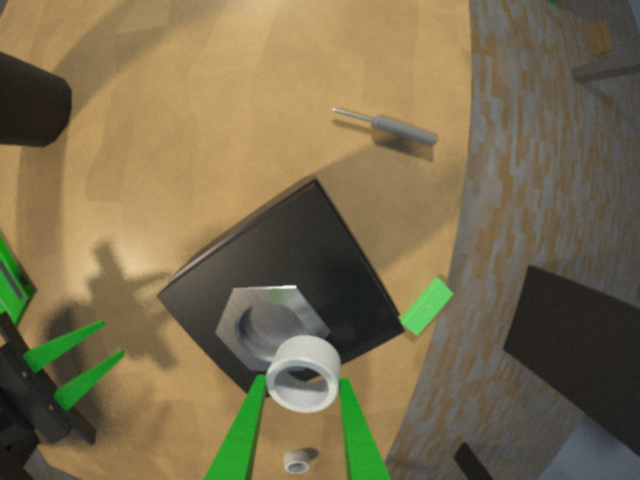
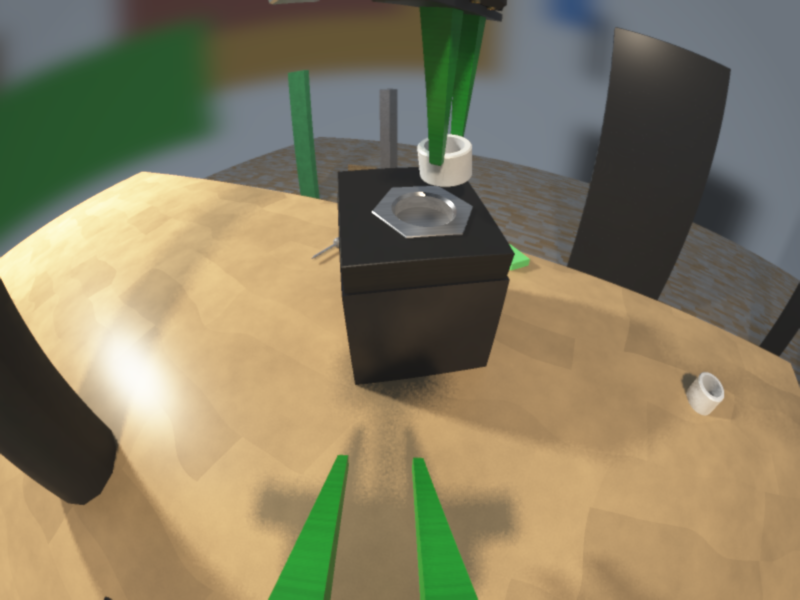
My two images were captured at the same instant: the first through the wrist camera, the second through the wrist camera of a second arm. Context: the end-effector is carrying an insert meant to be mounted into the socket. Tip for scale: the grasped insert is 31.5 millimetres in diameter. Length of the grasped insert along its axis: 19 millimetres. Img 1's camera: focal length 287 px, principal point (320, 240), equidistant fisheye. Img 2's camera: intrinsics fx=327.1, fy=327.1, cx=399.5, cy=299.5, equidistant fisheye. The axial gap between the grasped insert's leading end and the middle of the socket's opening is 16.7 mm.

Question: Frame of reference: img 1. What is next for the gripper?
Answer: Tilt the insert's back end 8.2° right and 5.6° away from the camera, pivoting on its leading end. Shift the insert 20 mm left and 3 mm toward the camera. Then slide it straight in.
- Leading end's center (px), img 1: (307, 363)
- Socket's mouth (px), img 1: (270, 333)
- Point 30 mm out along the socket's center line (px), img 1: (261, 372)
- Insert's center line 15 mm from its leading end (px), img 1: (302, 382)
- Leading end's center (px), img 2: (446, 172)
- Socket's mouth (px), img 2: (424, 208)
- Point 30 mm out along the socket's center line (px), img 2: (428, 162)
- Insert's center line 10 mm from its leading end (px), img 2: (445, 158)
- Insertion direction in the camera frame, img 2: [-0.03, 0.66, 0.75]
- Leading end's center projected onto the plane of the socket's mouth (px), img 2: (443, 195)
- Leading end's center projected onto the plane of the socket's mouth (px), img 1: (308, 343)
